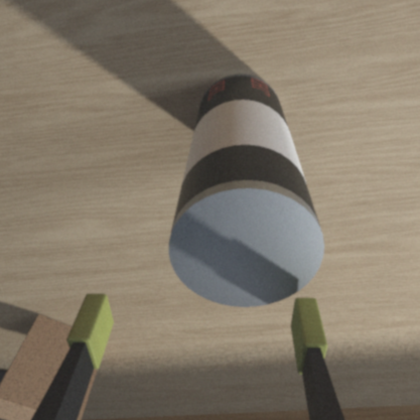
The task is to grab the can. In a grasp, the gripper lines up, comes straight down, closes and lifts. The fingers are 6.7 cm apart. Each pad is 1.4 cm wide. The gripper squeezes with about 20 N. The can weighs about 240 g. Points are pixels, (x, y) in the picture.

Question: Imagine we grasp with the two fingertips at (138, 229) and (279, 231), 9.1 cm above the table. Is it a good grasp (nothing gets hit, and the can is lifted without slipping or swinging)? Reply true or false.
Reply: false
